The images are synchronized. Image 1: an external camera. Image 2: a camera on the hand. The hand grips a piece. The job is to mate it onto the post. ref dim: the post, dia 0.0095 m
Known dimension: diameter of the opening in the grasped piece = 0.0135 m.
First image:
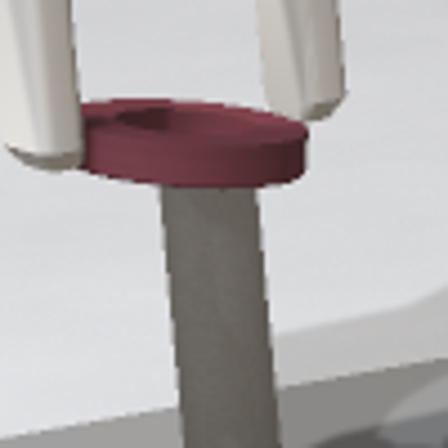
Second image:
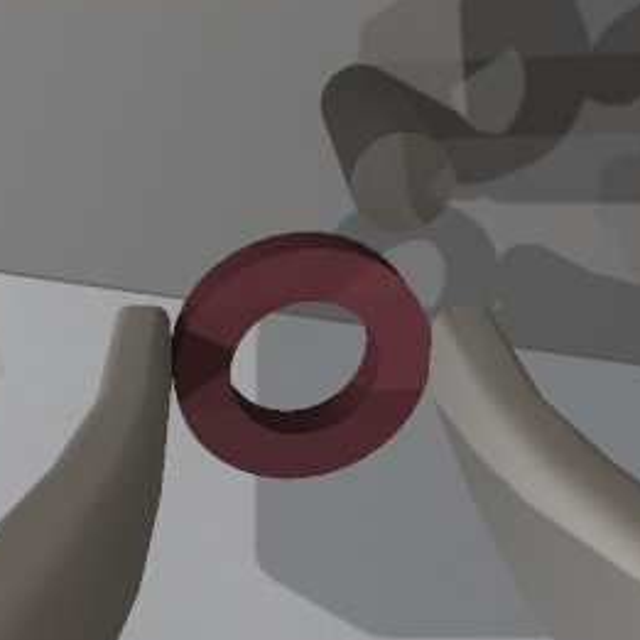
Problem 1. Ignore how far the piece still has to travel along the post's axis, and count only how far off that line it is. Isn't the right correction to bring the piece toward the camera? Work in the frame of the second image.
Yes
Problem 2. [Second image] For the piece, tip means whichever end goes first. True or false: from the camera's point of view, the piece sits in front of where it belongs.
False
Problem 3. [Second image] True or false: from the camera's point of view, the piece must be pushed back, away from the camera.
False
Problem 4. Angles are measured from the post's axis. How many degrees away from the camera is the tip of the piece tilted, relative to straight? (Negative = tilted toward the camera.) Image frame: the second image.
-6°
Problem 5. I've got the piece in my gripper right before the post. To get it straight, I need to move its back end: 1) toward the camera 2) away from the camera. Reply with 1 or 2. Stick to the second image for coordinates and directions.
1
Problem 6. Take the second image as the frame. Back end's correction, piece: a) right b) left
b
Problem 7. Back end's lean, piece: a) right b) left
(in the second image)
a
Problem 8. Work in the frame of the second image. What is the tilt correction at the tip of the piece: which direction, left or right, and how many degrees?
Right, 8°
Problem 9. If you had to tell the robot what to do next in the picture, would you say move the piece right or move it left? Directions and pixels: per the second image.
I'd say move it right.
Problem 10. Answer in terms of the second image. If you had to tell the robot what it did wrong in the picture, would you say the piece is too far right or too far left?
I'd say it's too far left.
